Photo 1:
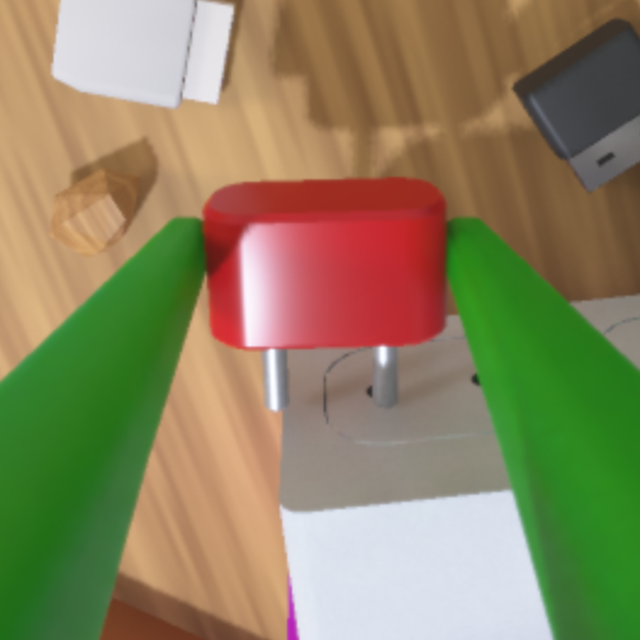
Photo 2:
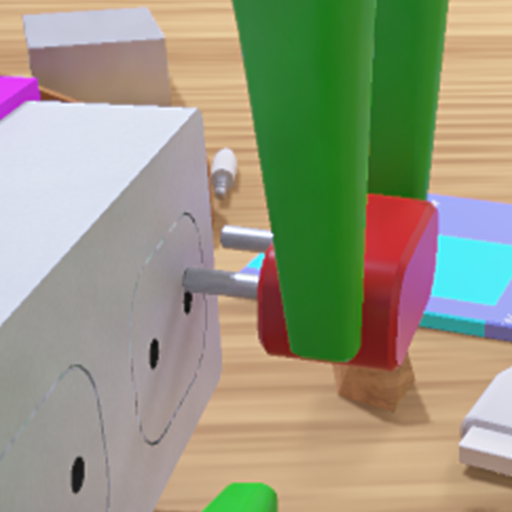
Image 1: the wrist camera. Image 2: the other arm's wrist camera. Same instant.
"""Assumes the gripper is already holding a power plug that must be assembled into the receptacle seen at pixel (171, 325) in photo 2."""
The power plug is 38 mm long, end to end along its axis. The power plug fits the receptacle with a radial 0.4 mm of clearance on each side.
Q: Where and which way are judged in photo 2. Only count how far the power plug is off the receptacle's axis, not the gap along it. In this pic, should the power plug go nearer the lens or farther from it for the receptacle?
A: Nearer

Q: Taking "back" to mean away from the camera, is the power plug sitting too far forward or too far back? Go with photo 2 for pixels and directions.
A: too far back

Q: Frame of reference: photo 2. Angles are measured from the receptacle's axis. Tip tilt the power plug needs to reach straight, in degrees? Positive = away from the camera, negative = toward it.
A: -3.2°

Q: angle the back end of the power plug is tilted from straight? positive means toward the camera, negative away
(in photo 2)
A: +3.2°

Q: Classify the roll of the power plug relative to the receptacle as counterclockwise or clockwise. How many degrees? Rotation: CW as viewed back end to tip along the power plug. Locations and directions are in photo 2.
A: Clockwise, 1.2°

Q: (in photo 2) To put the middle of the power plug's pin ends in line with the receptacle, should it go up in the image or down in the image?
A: Down

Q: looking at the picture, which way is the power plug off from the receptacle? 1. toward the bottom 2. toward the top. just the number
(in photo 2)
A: 2
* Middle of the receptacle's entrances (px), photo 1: (432, 384)
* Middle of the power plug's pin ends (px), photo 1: (331, 404)
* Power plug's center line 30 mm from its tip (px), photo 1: (325, 243)
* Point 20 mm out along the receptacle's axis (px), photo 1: (423, 283)
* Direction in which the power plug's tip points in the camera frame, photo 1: [0.03, 0.98, 0.22]
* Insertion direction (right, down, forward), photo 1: [0.11, 0.96, 0.25]
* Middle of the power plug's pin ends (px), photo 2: (205, 256)
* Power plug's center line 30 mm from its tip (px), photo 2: (371, 277)
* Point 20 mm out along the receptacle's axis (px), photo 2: (290, 333)
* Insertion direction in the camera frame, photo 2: [-0.99, -0.06, 0.10]
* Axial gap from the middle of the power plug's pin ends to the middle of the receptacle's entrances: 1 mm
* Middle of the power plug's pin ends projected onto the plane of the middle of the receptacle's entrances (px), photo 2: (199, 256)
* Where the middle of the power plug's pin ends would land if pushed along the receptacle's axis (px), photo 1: (331, 409)

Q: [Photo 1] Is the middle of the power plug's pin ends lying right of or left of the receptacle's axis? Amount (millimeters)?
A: Left, 18 mm

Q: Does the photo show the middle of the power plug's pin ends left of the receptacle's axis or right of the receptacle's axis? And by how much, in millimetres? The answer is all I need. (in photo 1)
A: Left, 18 mm
